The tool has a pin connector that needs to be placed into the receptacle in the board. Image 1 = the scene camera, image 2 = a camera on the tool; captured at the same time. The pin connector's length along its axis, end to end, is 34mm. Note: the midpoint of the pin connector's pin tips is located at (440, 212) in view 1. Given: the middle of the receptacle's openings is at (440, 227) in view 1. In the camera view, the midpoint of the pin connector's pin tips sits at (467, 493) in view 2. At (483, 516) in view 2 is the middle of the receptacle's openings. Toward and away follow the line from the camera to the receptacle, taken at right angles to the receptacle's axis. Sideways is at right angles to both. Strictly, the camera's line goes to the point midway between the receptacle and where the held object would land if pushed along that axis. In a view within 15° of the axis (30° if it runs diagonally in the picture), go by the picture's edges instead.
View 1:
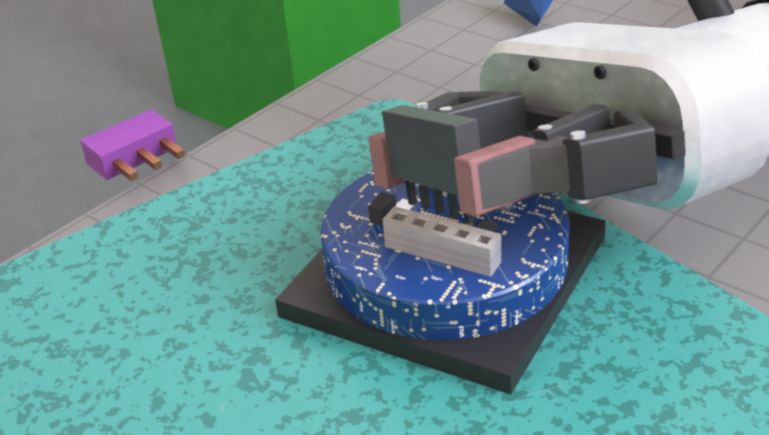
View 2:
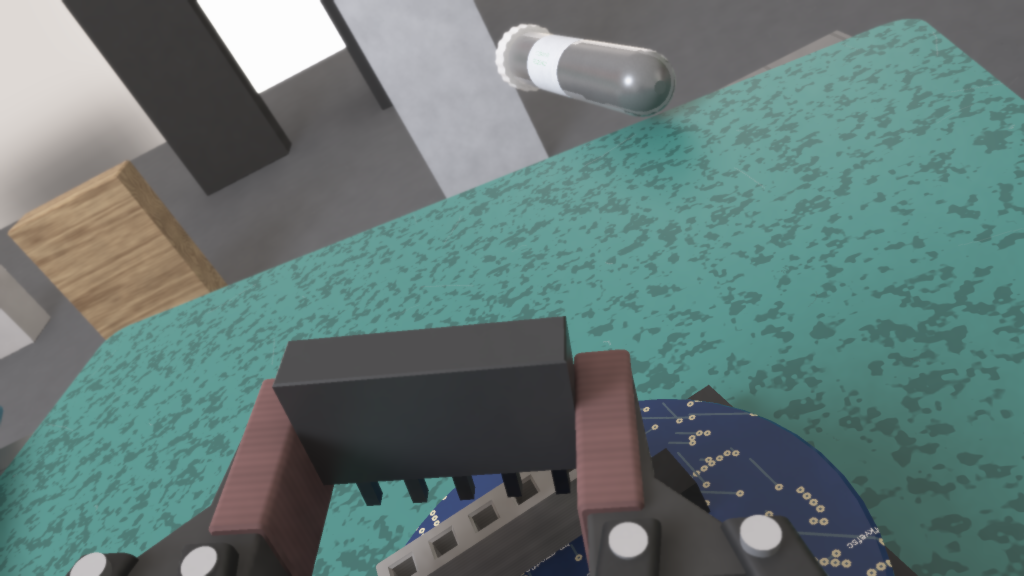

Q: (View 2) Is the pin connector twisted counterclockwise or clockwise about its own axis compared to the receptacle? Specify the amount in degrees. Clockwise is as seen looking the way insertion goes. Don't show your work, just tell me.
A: clockwise, 26 degrees
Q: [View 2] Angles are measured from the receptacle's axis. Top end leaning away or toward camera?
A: toward
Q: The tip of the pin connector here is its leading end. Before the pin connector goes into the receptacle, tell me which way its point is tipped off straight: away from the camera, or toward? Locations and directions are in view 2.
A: Away
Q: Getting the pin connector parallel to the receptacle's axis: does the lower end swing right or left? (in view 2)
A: right
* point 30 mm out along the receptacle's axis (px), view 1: (437, 153)
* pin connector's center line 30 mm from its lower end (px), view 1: (429, 127)
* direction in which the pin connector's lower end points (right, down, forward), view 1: [0.14, 0.94, 0.32]
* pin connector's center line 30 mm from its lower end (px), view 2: (426, 370)
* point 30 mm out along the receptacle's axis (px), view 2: (396, 393)
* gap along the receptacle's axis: 6 mm
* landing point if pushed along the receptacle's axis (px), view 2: (483, 516)
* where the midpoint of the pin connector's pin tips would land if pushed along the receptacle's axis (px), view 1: (440, 227)
